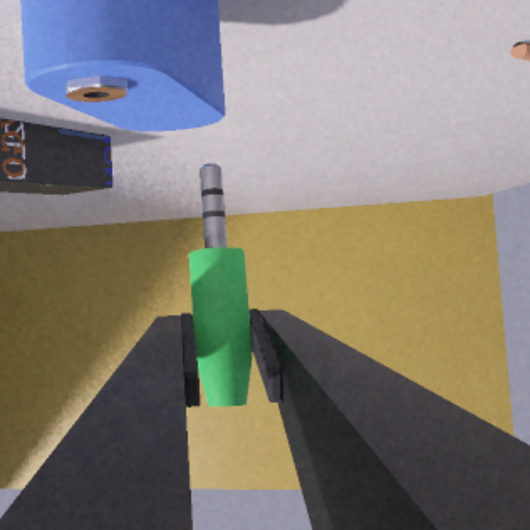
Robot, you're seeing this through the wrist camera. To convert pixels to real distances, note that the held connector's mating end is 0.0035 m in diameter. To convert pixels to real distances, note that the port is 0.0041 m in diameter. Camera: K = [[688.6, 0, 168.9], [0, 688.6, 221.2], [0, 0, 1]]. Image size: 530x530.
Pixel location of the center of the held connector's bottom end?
(210, 165)

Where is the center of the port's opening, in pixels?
(96, 94)

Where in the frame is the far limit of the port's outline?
(97, 97)

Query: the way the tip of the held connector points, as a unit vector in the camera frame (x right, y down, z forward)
[-0.06, -0.97, 0.23]

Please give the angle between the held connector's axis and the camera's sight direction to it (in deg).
72.3

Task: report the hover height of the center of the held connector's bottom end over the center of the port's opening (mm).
11.1

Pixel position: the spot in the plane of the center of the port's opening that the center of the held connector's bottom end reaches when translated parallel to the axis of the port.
(205, 96)

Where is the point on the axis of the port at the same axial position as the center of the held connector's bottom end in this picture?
(101, 168)

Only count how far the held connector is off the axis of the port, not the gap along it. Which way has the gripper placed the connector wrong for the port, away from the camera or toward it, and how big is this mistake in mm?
Away from the camera, 5.3 mm.

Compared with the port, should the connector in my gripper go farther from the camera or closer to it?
It should go closer to the camera.

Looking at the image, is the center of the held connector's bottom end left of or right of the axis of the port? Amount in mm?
16.8 mm right

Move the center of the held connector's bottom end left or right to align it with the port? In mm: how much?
16.8 mm left

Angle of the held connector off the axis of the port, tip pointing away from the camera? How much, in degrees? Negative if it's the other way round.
10.4

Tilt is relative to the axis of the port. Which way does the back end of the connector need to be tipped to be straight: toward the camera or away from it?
The back end needs to be tipped away from the camera.

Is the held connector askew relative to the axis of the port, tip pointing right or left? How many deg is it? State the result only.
0.5° right

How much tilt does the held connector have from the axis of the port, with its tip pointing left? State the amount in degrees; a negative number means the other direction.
-0.5
